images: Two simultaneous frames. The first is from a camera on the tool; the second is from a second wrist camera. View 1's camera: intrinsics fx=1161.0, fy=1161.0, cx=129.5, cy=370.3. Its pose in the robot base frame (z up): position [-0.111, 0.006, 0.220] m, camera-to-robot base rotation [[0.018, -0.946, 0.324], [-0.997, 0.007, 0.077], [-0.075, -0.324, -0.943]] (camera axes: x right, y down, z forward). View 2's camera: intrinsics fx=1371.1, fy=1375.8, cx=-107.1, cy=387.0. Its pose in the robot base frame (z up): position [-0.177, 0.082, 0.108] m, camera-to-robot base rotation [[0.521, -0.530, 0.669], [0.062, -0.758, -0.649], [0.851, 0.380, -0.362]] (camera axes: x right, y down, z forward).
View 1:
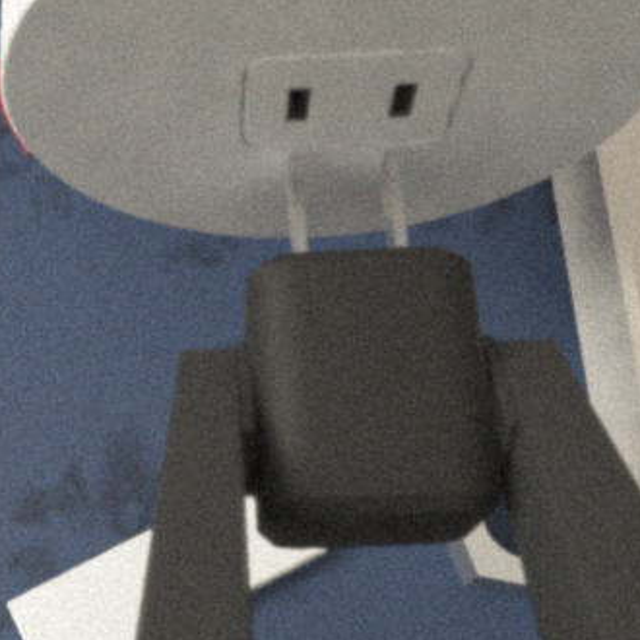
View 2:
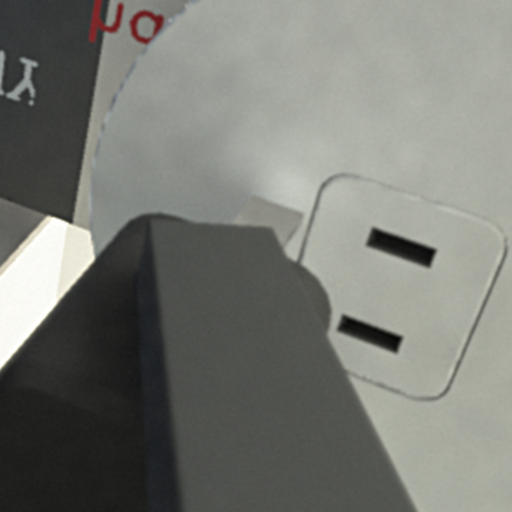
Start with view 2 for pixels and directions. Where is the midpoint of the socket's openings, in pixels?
[384, 291]

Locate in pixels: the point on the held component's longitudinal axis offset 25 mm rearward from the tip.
[185, 365]

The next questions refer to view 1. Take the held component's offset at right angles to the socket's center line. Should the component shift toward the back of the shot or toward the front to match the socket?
Toward the front

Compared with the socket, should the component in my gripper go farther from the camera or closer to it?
It should go closer to the camera.

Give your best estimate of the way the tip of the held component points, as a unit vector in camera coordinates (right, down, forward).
[-0.02, -0.95, 0.32]

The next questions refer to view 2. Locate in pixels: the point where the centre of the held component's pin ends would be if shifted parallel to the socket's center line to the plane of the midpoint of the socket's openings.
[267, 250]

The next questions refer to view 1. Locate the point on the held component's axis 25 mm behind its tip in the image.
[356, 337]

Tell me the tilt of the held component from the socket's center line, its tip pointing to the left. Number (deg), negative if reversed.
1

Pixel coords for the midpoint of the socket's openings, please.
[350, 102]

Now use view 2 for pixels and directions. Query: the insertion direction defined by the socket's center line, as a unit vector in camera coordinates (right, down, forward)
[0.52, -0.55, 0.65]

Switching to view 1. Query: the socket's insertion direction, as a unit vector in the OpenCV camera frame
[0.00, -0.95, 0.33]

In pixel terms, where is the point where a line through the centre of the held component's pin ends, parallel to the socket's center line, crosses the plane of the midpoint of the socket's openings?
[340, 161]

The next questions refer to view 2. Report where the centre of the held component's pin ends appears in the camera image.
[266, 251]

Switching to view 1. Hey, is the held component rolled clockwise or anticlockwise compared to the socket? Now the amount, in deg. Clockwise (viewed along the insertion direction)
0°

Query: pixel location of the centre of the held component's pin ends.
[340, 163]

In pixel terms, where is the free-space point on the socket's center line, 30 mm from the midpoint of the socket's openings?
[367, 331]

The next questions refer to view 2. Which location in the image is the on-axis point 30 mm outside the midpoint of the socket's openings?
[300, 438]
